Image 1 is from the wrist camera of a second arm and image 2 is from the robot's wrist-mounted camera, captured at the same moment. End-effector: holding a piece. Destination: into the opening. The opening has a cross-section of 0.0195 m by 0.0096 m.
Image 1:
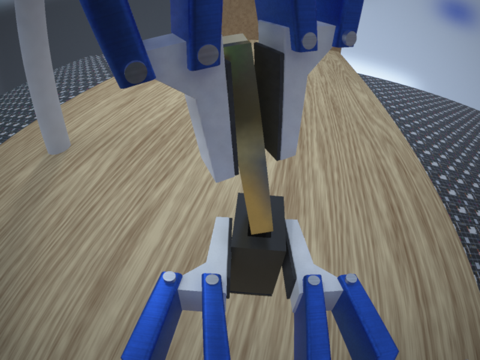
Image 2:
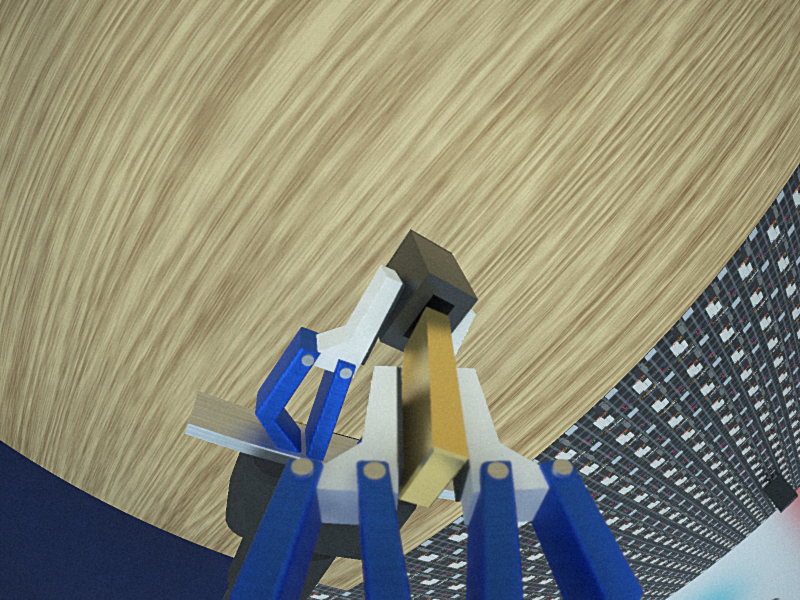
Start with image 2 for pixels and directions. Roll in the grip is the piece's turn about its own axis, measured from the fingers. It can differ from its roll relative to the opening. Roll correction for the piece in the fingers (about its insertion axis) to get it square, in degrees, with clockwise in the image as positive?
-21°
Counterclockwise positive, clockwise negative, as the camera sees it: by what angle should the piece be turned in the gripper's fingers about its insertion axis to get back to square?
21°
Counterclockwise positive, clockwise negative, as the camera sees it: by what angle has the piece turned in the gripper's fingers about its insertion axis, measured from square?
-21°
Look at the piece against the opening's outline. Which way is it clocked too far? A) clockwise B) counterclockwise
B
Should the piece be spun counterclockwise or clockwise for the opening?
Clockwise
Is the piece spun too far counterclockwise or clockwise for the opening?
Counterclockwise
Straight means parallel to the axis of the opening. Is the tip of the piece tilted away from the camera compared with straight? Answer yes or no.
yes
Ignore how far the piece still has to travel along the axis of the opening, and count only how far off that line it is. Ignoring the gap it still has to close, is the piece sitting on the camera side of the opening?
No
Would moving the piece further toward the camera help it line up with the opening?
Yes
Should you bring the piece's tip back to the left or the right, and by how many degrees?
The left, 7°
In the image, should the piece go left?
No
